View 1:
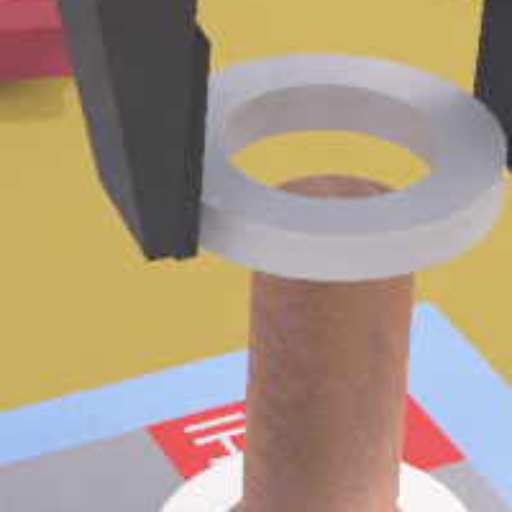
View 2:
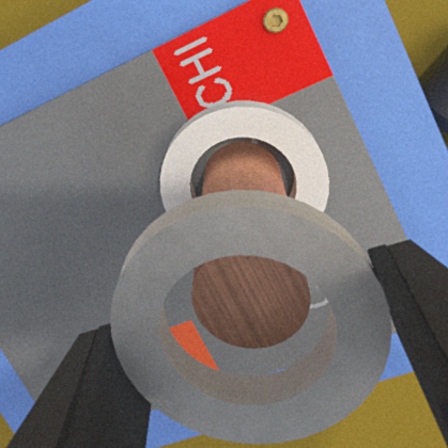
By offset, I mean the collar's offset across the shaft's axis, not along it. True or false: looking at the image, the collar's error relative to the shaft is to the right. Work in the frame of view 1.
False
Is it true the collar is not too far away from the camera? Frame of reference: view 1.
No
